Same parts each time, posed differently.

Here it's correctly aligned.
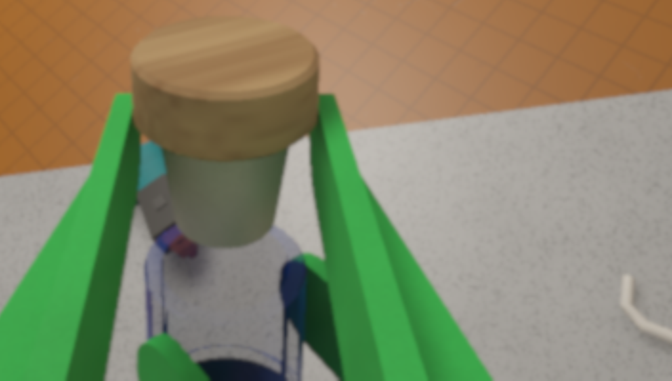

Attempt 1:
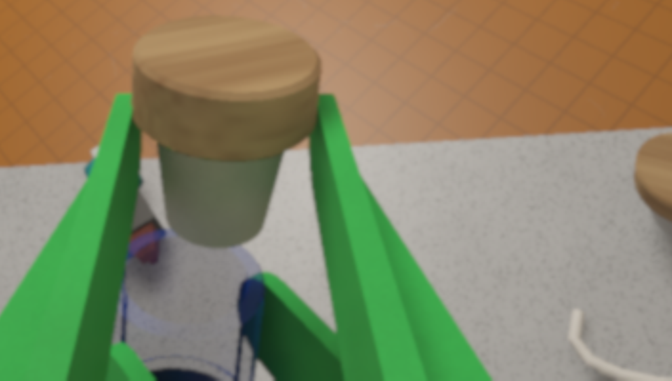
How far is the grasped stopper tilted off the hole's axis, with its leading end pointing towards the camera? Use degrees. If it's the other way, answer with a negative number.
-0.3
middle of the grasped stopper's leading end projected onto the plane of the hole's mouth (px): [209, 287]

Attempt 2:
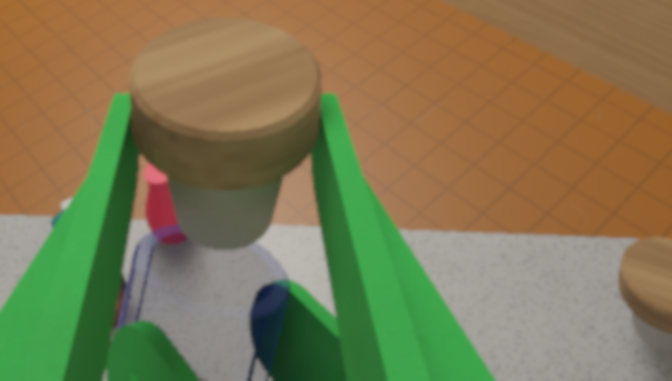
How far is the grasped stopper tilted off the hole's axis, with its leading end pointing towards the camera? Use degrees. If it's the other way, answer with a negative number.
-21.4
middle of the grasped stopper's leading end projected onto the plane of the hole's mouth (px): [212, 265]

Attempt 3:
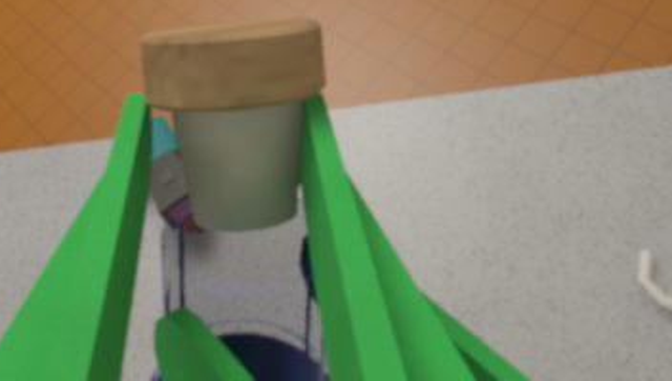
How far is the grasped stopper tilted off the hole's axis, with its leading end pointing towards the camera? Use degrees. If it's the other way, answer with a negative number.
20.3
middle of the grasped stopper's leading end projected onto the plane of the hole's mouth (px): [245, 234]

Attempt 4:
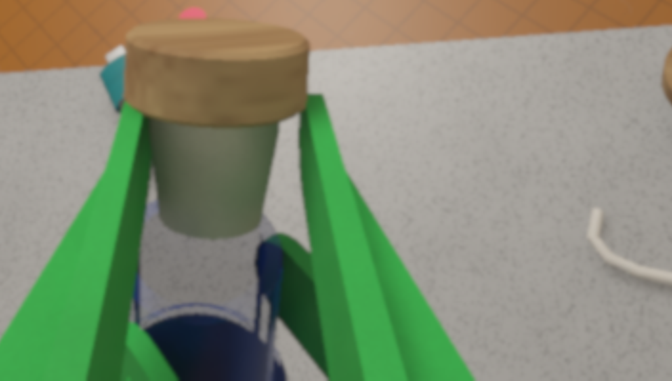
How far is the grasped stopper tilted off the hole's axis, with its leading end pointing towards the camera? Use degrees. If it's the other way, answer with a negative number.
22.0
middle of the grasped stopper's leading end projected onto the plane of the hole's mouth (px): [209, 243]
